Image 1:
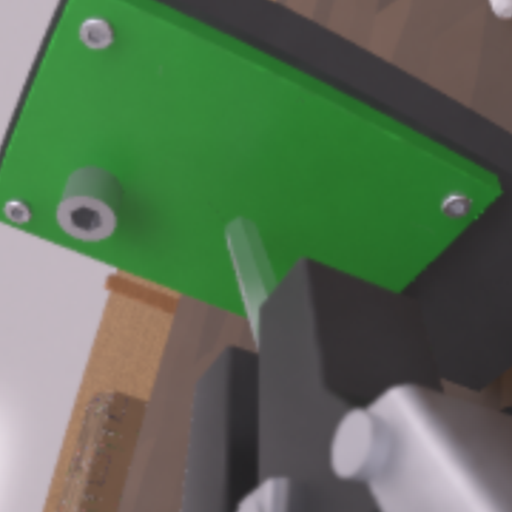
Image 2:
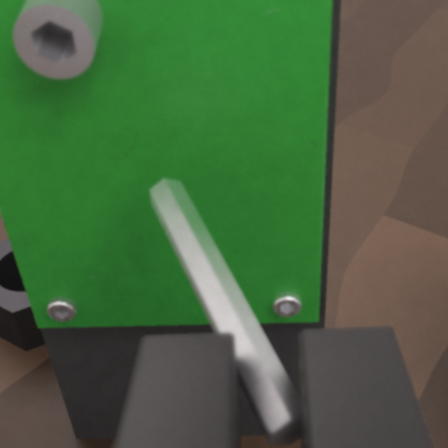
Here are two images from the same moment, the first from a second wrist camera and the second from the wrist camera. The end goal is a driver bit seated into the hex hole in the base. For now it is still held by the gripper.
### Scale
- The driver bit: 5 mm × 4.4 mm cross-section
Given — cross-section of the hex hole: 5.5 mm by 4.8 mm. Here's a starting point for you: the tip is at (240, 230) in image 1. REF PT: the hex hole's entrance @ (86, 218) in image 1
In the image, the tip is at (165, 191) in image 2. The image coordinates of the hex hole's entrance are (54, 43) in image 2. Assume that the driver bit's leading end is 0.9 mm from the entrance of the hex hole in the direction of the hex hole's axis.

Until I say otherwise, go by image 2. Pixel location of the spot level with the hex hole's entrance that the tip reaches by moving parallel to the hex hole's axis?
(166, 187)
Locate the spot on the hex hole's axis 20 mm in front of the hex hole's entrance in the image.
(17, 140)
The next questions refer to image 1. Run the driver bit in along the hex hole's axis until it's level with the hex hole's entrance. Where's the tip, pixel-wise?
(240, 226)
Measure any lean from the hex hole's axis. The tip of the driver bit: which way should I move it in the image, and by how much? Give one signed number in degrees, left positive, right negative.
-7°
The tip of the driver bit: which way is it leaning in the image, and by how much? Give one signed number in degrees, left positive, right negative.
7°
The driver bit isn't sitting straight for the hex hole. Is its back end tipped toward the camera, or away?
Toward
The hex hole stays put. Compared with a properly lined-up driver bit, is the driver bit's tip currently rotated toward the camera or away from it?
The tip is rotated 21° away from the camera.
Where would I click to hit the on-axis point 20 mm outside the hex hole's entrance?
(58, 318)
